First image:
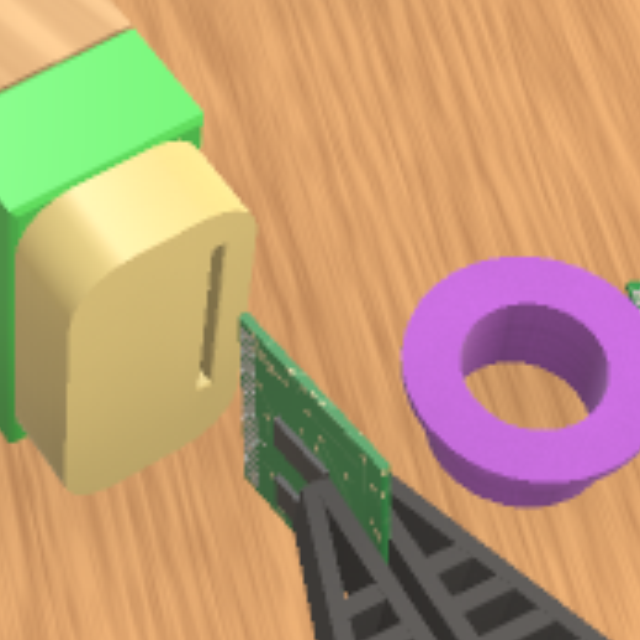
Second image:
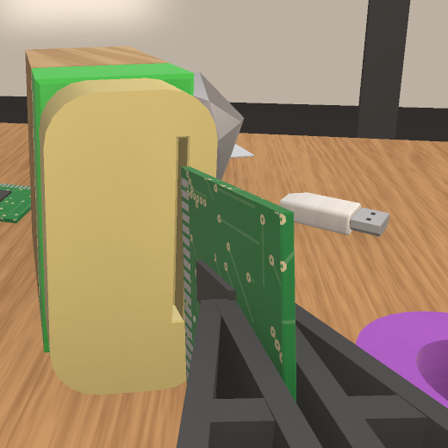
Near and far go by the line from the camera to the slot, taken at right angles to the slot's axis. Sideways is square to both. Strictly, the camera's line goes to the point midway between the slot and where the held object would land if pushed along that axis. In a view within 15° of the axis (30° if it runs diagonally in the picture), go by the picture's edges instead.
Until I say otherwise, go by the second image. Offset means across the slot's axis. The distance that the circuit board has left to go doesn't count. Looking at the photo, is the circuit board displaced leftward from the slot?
Yes
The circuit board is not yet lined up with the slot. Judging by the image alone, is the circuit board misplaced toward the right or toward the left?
Toward the left
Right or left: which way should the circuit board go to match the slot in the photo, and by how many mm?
Right, 2.8 mm
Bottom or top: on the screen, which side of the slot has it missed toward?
bottom
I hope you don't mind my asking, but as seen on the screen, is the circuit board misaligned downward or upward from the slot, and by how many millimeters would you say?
Downward, 1.8 mm
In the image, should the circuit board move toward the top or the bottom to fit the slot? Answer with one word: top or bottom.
top
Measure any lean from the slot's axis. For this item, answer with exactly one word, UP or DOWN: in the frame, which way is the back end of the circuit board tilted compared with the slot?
UP
